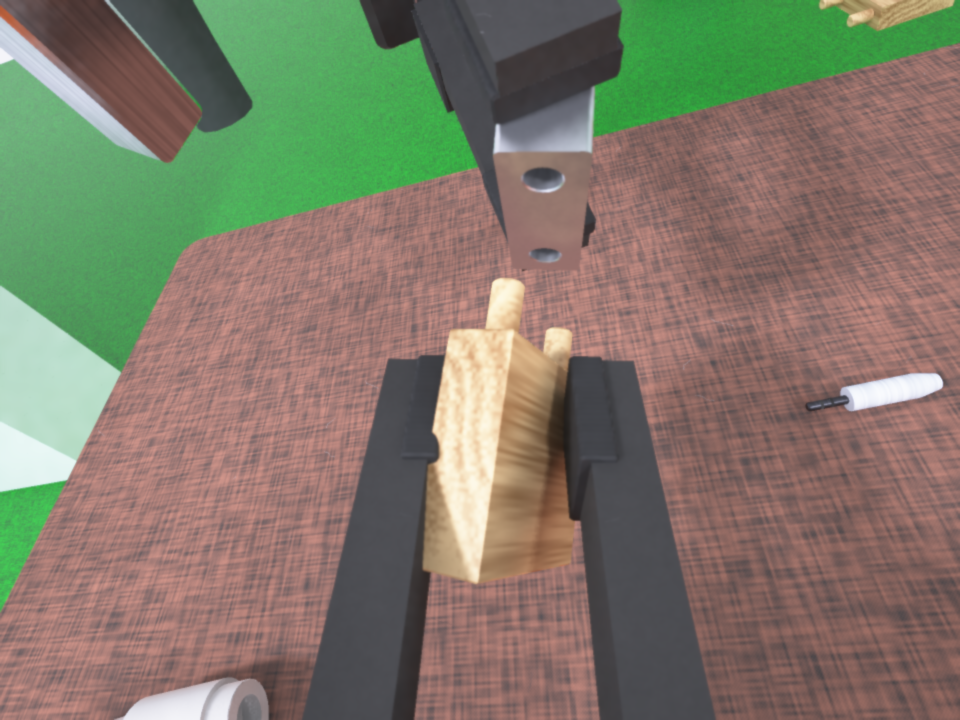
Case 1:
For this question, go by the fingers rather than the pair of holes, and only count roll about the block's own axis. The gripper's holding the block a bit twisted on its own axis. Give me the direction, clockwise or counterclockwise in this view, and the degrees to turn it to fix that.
Clockwise, 25°

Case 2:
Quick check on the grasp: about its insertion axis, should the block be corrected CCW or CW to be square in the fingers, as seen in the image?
CW

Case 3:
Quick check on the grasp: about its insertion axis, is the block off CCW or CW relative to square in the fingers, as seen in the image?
CCW

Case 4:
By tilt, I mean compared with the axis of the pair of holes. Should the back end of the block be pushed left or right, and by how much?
Right, 4°

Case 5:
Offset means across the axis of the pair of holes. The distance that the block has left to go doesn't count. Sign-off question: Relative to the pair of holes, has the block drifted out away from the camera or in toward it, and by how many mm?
Out away from the camera, 14 mm

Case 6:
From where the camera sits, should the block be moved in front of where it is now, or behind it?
in front

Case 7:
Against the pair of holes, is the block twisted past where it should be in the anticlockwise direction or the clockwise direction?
anticlockwise

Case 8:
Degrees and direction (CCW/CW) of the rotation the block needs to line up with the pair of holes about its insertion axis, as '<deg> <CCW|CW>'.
20 CW
